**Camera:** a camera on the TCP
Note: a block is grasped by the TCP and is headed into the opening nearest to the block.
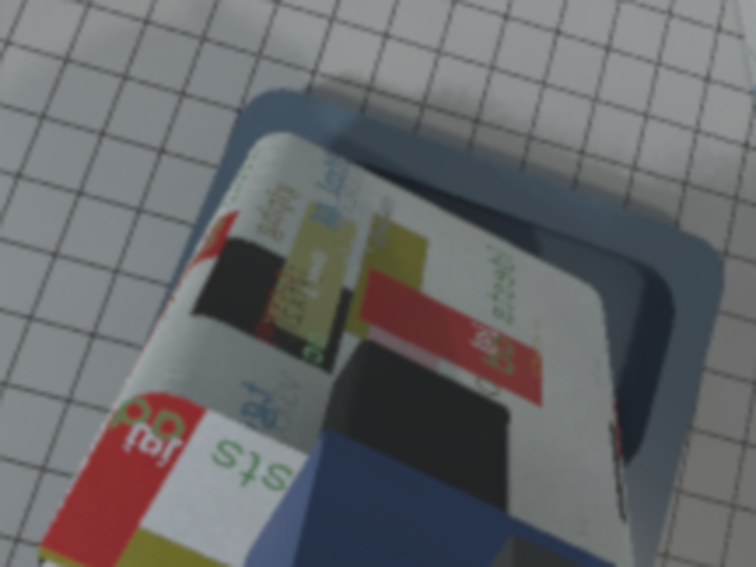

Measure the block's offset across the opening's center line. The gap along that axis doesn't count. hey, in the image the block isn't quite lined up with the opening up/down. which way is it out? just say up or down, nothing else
up

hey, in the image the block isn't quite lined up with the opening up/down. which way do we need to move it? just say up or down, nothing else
down

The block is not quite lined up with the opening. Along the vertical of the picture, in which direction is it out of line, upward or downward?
Upward

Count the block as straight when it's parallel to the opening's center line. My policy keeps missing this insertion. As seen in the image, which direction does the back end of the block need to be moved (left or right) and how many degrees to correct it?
Right, 9.6 degrees

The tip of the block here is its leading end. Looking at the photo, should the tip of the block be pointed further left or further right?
It should be pointed further left.

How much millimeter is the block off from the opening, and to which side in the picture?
12.4 mm to the left

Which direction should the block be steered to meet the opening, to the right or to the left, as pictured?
It should be steered to the right.

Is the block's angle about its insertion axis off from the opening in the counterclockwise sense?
No.

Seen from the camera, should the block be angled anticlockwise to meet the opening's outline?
Yes

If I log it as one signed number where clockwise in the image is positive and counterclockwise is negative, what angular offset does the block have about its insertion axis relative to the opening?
8.4°

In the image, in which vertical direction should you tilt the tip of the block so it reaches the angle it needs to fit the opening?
Down

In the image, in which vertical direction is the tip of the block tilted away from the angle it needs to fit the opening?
Up
